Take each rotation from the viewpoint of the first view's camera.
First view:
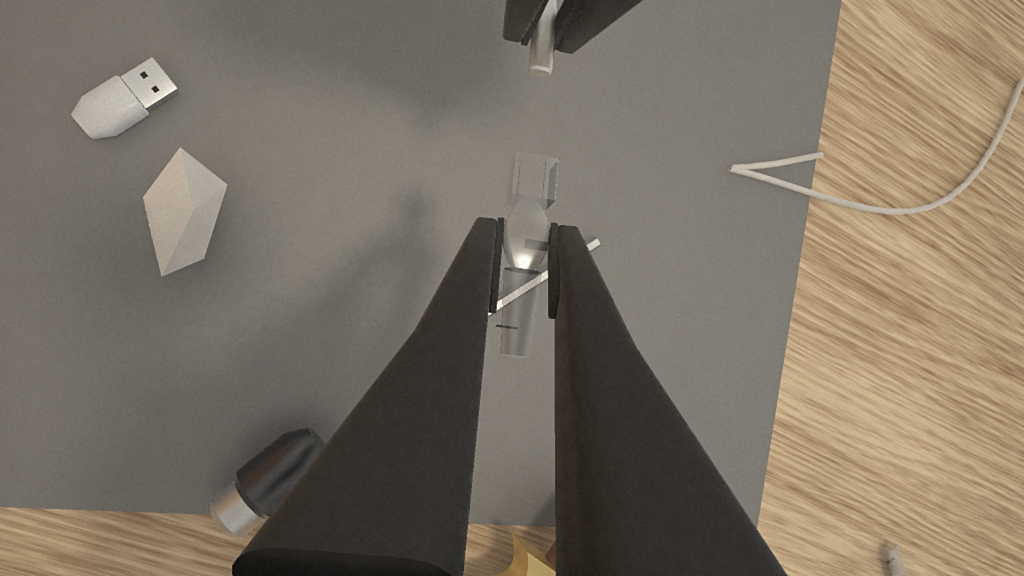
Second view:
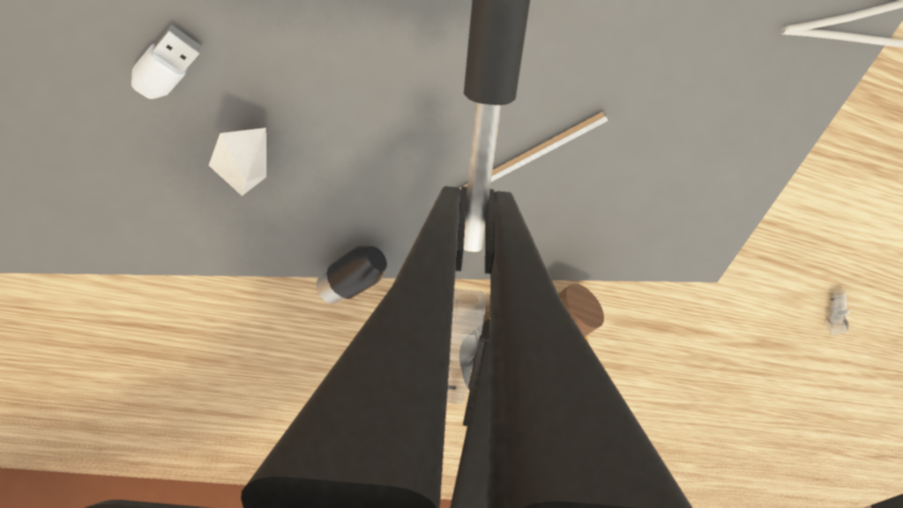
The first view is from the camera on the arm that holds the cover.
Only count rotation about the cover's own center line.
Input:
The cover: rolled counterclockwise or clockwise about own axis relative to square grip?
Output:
Clockwise
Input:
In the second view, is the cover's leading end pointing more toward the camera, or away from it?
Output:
Toward
